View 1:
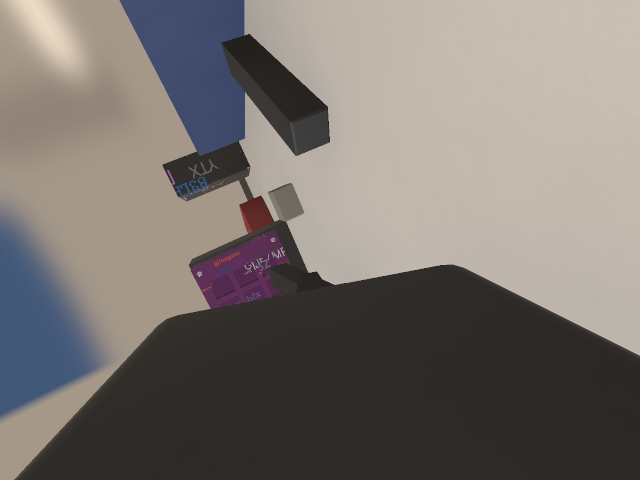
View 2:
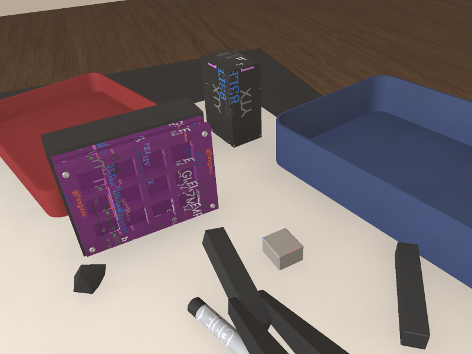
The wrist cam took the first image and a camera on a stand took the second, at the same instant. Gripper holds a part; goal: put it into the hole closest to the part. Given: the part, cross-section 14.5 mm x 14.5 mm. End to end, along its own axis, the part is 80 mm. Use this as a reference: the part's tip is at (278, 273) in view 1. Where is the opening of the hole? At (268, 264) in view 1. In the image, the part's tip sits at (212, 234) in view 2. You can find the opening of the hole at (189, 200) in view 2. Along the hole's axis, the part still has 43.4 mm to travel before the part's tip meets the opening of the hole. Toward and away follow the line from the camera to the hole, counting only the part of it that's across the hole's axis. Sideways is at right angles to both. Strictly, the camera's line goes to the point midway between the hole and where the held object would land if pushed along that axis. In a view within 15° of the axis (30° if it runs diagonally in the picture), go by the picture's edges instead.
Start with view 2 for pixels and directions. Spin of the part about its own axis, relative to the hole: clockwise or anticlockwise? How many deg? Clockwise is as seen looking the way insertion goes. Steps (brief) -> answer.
Across its tip, its midline runs from (204, 236) to (220, 233)
Matched to the hole, that would run from (204, 237) to (220, 231)
So it's rolled about 12° clockwise
So: 12° clockwise

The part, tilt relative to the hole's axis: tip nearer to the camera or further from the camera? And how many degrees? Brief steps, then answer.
If it were straight, the part would be seen about 46° from end-on
It's seen about 55° from end-on
Its back end leans 55 - 46 = 9° further from the camera, so its tip points nearer to the camera
So: 9° nearer

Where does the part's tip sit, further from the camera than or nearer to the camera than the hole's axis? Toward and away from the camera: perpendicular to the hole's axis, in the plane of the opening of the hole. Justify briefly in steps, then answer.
View 2: tip at (212, 234), hole at (189, 200)
View 1: tip at (278, 273), hole at (268, 264)
Let g be the gap along the axis, d the offset away from view 2's camera, and s the offset to the right in view 2
s ≈ -0.9 mm
In view 2 it looks 30.1 mm out along the axis: 0.65 g + 0.76 d = 30.1
In view 1 it looks 2.4 mm across the axis (right is positive): 0.98 d - 0.19 s = 2.4
Solving: g = 43.6 mm, d = 2.3 mm
So: Further

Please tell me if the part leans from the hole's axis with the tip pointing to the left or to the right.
Right

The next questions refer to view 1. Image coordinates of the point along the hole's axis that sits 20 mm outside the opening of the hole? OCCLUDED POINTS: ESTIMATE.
(271, 269)

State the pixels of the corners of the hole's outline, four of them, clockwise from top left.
(255, 260), (273, 251), (281, 268), (263, 277)

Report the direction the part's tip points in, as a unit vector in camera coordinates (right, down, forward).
[-0.44, -0.10, 0.89]

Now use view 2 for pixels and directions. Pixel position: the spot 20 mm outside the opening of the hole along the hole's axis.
(199, 214)

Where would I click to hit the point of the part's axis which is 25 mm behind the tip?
(225, 260)

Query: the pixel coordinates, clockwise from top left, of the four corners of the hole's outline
(178, 195), (198, 188), (200, 205), (181, 212)

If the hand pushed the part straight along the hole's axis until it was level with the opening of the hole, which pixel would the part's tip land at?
(190, 203)

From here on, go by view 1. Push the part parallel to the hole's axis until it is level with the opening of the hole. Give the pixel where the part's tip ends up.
(270, 263)
